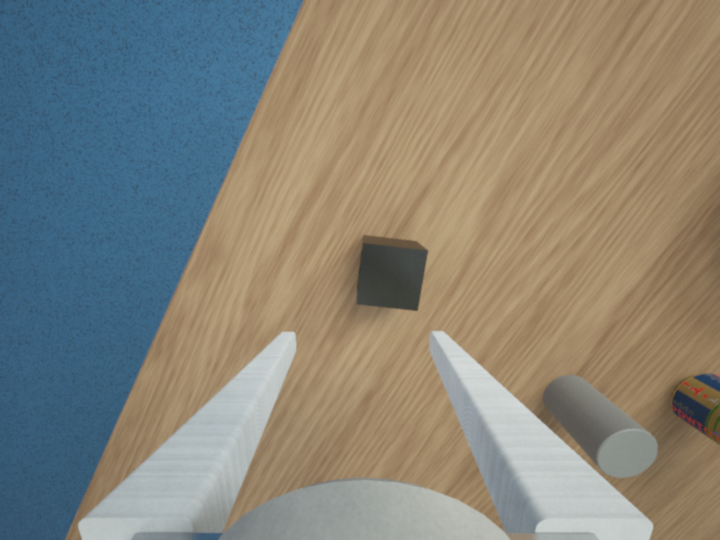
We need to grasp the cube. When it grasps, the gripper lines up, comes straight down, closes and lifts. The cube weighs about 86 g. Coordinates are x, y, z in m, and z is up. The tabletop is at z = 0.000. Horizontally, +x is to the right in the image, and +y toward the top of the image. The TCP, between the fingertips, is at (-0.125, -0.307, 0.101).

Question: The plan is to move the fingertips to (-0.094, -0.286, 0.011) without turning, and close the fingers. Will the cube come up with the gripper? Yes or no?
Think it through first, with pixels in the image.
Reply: Open fingertips: (355, 266) and (444, 266)
Their height above the table: 0.011 m
Way in: clear.
The fingers overlap it by 0.035 m from their tips.
Width at the pads: 0.046 m
Once gripped, the pads press on it head-on.
Weight: about 86 g
Center of mass: (388, 270), 0.001 m horizontally from the middle of where it's gripped
The pads can hold that.
Answer: Yes

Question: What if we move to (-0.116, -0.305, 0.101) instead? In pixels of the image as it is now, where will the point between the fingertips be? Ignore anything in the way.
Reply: (379, 337)

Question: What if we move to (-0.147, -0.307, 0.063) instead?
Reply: (329, 313)
